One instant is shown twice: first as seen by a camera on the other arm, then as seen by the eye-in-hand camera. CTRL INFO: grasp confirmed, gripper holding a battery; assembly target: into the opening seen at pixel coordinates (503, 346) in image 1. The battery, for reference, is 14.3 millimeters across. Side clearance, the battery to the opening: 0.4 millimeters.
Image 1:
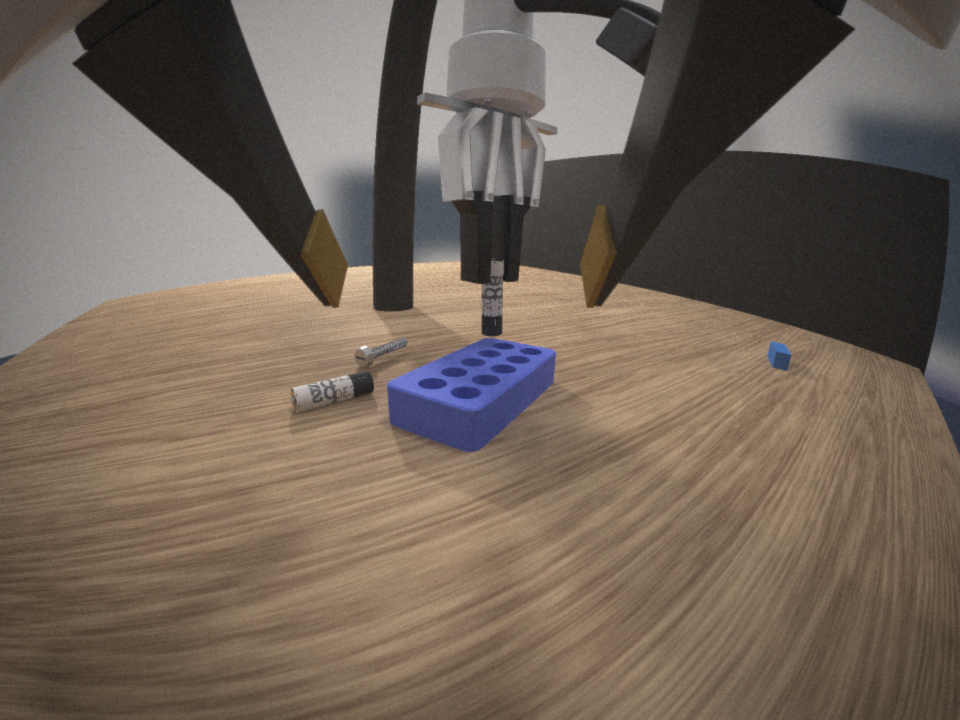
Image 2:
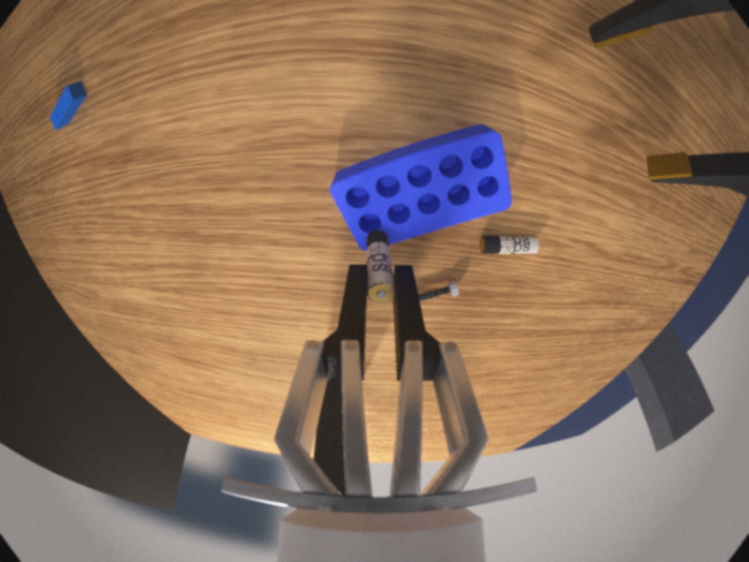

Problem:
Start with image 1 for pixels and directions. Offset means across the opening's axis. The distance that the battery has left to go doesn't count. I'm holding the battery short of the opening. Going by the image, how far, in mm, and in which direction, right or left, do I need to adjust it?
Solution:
8.4 mm, right
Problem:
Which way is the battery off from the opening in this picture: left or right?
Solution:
left
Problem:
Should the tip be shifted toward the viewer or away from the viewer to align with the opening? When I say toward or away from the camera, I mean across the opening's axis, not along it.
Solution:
toward
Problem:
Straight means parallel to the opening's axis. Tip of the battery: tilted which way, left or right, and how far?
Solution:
2° to the right
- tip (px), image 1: [491, 333]
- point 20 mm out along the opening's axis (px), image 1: [505, 317]
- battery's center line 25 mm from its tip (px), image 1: [492, 297]
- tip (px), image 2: [377, 239]
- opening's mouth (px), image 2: [369, 223]
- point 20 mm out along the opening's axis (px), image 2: [369, 240]
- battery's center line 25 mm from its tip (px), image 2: [379, 263]
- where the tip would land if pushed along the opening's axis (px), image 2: [377, 232]
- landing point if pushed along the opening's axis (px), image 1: [491, 344]
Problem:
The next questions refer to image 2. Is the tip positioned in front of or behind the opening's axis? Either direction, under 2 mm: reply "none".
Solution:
behind
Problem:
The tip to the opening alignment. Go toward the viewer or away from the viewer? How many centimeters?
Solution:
0.70 cm toward
